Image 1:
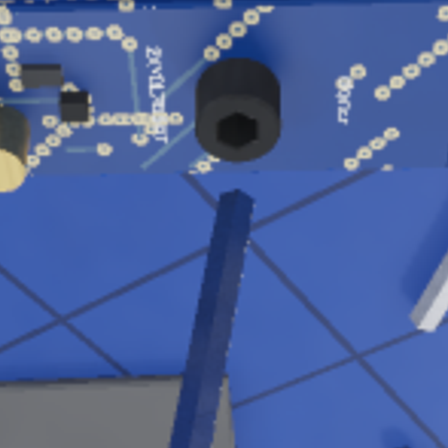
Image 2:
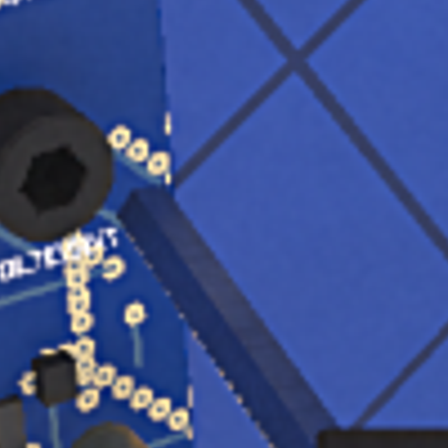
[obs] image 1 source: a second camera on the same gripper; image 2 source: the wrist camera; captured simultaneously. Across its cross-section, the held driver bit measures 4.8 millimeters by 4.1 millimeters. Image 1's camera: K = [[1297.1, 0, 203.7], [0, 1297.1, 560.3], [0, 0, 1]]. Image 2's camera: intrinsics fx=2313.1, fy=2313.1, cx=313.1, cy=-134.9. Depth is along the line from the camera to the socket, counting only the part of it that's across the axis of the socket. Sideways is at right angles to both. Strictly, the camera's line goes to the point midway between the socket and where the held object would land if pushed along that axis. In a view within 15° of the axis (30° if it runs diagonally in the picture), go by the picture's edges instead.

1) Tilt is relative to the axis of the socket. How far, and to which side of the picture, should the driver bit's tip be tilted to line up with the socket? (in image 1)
7° to the left

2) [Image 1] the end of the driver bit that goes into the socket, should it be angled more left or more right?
left

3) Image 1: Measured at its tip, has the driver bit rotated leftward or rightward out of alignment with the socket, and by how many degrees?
Rightward, 7°

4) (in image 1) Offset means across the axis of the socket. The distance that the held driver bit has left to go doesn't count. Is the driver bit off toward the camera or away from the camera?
away from the camera

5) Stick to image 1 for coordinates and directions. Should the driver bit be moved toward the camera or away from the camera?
toward the camera

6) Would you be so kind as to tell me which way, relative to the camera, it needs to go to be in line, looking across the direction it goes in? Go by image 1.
Toward the camera

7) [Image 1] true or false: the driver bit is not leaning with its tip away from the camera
false

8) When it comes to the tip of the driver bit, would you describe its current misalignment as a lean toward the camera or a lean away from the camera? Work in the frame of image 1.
Away

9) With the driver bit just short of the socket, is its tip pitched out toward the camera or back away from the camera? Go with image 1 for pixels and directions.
Back away from the camera

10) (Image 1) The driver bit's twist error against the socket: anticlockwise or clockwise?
The twist error is clockwise.

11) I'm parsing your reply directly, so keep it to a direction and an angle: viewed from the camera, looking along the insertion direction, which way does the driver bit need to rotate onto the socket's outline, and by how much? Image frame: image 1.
counterclockwise 7°
